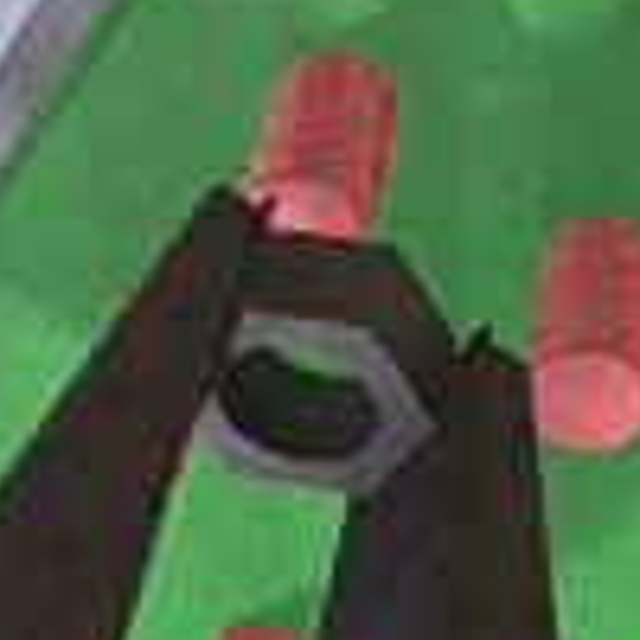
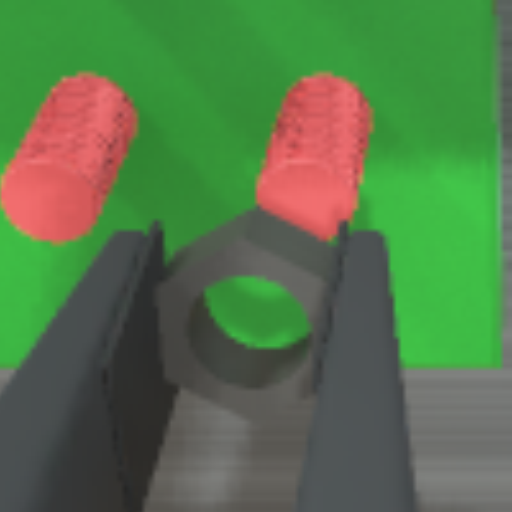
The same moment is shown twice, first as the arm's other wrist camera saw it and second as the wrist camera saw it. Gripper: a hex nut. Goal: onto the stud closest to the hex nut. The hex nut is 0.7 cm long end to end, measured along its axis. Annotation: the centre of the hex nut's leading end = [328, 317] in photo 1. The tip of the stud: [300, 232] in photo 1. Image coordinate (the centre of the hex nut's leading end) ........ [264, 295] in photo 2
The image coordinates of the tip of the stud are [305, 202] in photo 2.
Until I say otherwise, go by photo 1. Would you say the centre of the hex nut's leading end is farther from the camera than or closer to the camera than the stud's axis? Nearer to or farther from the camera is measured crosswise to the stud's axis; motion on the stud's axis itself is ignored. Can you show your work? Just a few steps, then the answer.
Photo 1: leading end at [328, 317], stud at [300, 232]
Photo 2: leading end at [264, 295], stud at [305, 202]
Let g be the gap along the axis, d the offset away from photo 1's camera, and s the offset to the right in photo 1
s ≈ 2.7 mm
In photo 1 it looks 4.0 mm out along the axis: 0.57 g + 0.82 d - 0.01 s = 4.0
In photo 2 it looks 7.5 mm out along the axis: 0.53 g - 0.7 d + 0.48 s = 7.5
Solving: g = 9.5 mm, d = -1.7 mm
=> Closer
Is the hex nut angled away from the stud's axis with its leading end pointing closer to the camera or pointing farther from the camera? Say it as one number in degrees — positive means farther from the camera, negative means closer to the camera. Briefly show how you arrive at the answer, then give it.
If it were straight, the hex nut would be seen about 36° from end-on
It's seen about 46° from end-on
Its rear end leans 46 - 36 = 10° farther from the camera, so its leading end points closer to the camera
=> -10
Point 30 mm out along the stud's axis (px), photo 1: [200, 575]
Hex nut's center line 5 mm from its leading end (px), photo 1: [306, 381]
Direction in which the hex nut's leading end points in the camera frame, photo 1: [0.11, -0.67, 0.73]
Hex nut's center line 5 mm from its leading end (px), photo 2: [253, 322]
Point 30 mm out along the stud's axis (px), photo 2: [247, 439]
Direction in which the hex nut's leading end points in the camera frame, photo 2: [0.01, -0.38, 0.92]
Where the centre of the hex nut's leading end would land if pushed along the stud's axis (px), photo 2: [281, 229]
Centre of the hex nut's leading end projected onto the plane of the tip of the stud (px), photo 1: [353, 222]
